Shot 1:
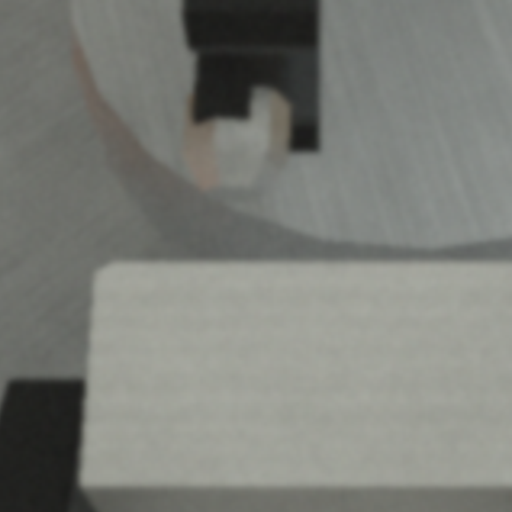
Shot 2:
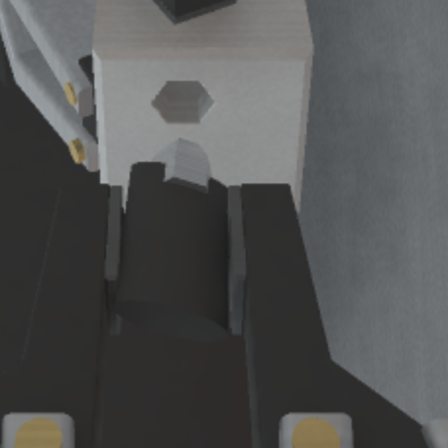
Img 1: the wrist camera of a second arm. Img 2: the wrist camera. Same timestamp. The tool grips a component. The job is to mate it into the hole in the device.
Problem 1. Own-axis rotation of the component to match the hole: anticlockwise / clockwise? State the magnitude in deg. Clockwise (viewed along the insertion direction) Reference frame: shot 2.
20° anticlockwise
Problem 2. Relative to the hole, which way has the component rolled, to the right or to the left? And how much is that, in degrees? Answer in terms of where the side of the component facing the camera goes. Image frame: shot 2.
20° right
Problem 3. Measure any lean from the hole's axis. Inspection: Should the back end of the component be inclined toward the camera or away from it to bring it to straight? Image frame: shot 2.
The back end should be inclined 2° toward the camera.
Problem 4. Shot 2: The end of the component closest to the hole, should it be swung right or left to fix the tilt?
It should be swung left.
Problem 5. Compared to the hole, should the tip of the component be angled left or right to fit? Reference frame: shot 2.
Left.
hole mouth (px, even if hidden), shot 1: (229,308)
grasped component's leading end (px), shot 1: (232,194)
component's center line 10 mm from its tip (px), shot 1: (240,78)
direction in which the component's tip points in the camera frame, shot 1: [-0.04, 0.90, -0.42]
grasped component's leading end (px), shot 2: (183,151)
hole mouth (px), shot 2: (183,102)
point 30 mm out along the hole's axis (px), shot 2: (186,280)
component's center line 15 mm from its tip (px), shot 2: (176,244)
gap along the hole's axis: 9.4 mm
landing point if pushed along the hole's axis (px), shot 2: (182,102)
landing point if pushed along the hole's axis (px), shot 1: (229,307)
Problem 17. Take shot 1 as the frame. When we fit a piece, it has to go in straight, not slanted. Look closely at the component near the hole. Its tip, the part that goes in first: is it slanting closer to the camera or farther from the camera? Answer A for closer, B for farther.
B
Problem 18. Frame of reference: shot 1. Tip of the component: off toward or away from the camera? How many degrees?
Away, 4°
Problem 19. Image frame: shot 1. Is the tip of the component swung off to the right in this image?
No.
